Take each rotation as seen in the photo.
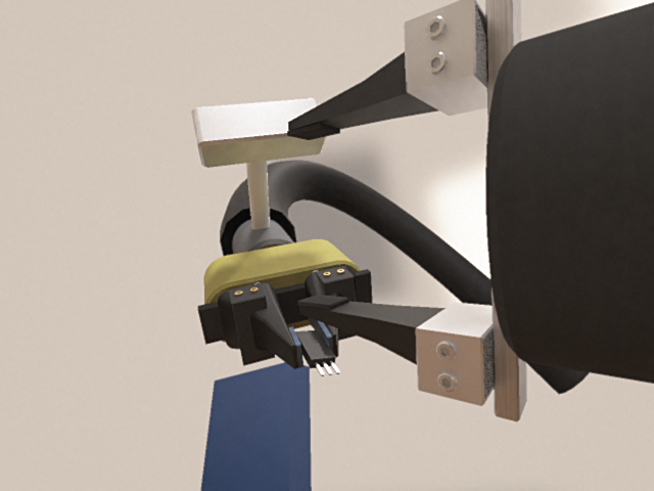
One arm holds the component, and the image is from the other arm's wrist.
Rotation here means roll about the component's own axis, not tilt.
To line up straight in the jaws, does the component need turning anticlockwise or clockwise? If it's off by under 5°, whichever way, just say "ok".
Anticlockwise
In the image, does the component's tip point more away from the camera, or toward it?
Toward
